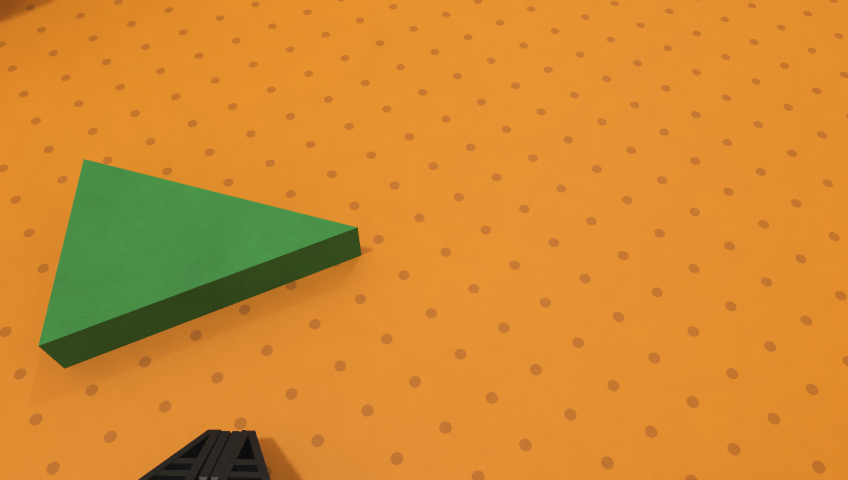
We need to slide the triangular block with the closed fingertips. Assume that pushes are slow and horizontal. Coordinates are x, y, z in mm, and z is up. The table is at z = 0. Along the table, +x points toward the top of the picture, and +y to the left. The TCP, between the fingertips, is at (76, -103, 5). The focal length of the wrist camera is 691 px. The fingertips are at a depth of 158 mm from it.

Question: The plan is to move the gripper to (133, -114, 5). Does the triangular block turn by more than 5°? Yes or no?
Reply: Yes
